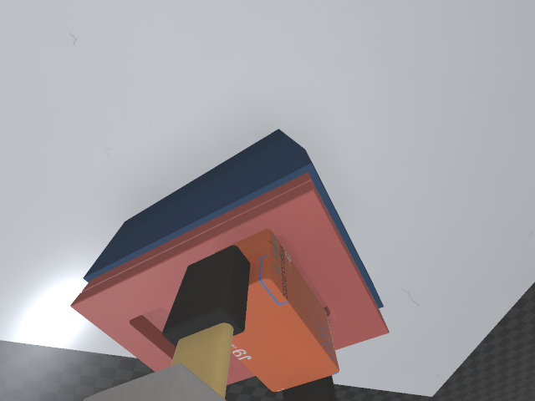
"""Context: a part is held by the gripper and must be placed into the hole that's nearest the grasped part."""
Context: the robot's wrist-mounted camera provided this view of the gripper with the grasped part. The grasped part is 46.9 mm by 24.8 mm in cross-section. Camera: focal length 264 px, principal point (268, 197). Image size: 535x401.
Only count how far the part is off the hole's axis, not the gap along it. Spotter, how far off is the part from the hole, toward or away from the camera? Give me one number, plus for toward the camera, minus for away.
+11.9 mm

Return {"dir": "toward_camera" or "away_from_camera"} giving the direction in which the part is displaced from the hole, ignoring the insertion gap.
{"dir": "toward_camera"}

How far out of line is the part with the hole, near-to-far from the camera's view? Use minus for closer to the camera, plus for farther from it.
-11.9 mm

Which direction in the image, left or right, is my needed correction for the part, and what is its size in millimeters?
Right, 2.8 mm

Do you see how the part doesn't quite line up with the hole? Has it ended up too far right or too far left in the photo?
It's ended up too far left.
